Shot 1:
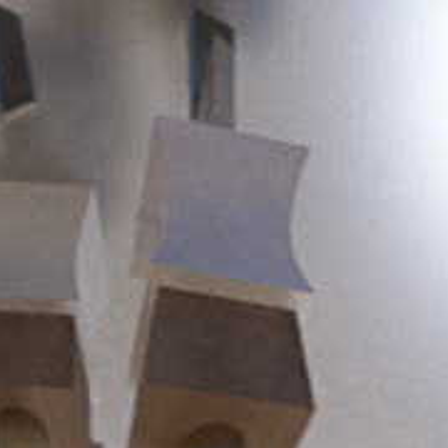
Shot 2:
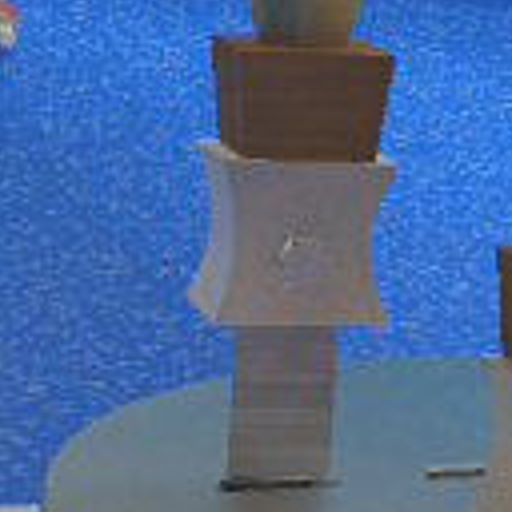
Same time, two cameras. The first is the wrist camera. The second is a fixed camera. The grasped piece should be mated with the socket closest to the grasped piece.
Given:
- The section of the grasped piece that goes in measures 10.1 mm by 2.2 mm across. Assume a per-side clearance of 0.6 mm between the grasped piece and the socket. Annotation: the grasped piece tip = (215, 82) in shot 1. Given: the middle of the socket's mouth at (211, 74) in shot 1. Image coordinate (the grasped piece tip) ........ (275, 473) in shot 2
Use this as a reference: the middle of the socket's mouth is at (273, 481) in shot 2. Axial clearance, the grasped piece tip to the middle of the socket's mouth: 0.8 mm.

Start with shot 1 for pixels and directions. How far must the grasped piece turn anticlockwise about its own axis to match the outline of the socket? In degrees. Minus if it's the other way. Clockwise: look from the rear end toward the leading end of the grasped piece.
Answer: 12

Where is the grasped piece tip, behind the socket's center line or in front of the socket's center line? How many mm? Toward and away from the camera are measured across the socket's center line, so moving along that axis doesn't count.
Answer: 0.2 mm behind
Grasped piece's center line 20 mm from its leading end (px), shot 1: (213, 246)
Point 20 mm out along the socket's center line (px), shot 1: (201, 236)
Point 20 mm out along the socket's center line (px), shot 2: (290, 279)
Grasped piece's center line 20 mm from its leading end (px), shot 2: (288, 268)
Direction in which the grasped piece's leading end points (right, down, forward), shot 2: [-0.06, 0.99, 0.10]
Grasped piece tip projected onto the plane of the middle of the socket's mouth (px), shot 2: (274, 480)
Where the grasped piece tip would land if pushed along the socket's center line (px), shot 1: (215, 77)
